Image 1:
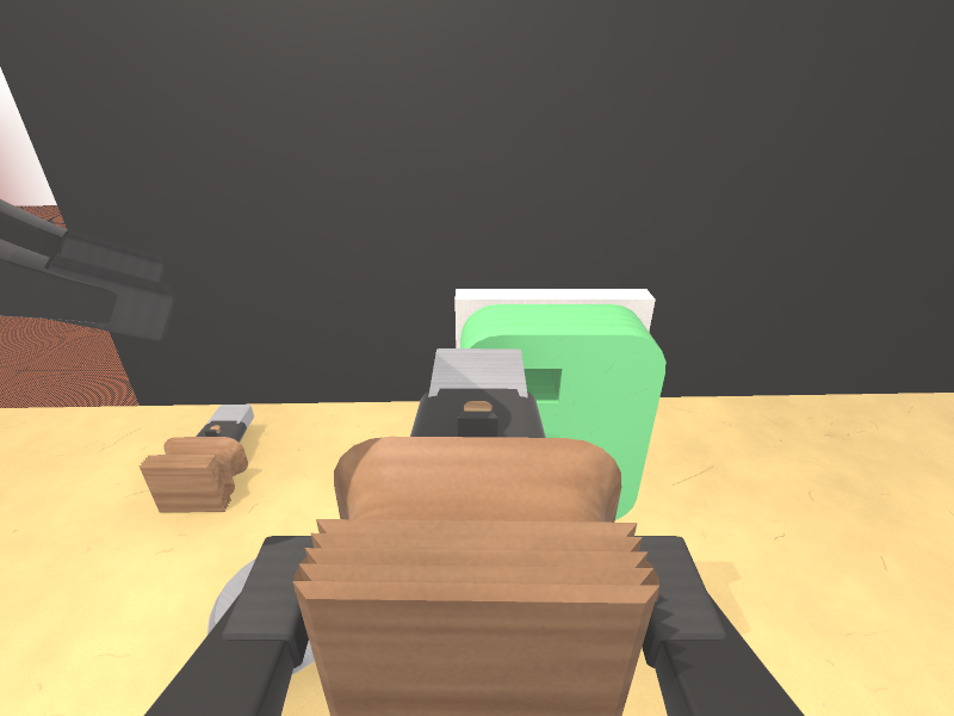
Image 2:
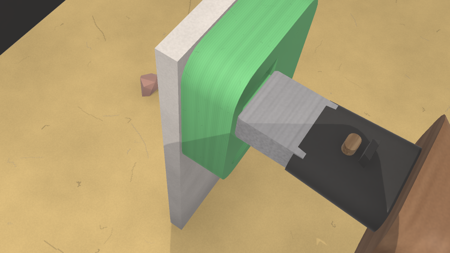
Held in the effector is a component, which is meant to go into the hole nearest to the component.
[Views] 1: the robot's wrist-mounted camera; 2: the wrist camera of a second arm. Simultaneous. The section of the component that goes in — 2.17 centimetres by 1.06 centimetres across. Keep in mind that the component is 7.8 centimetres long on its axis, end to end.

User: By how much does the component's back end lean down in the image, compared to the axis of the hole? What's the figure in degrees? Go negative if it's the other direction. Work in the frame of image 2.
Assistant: 0.6

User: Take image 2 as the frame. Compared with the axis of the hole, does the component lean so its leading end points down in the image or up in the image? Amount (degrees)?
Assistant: 0.6° up

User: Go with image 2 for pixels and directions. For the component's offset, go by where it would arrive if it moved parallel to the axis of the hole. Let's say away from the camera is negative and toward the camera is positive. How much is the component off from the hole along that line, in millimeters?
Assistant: +14 mm

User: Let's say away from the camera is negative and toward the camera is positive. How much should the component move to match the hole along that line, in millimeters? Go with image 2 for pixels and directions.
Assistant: -14 mm

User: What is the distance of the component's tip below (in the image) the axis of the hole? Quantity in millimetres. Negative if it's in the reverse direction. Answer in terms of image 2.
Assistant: 5
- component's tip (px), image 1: (478,365)
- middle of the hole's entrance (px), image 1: (519,386)
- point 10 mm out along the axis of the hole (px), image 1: (523,407)
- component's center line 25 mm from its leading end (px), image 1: (478,423)
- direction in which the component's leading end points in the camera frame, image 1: [0.01, -0.49, 0.87]
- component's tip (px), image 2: (254,102)
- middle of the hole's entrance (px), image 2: (259,87)
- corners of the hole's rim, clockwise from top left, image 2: (278,56), (272,76), (239,119), (243,101)
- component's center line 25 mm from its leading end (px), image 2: (325,144)
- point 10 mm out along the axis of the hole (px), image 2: (284,102)
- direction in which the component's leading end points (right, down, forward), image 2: [-0.82, -0.52, 0.23]
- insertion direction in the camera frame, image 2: [-0.83, -0.51, 0.22]
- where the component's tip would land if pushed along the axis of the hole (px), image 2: (244,95)
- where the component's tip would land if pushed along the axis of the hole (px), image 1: (478,358)

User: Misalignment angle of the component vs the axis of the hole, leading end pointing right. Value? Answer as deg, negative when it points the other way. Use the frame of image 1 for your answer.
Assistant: 0.8
